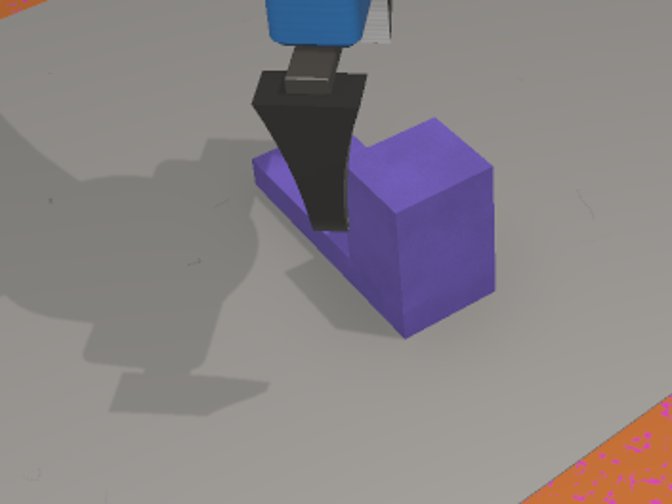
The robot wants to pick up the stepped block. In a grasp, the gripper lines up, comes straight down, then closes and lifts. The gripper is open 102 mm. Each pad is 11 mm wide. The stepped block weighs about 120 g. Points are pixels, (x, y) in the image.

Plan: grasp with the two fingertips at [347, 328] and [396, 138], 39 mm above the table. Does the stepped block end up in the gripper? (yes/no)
no
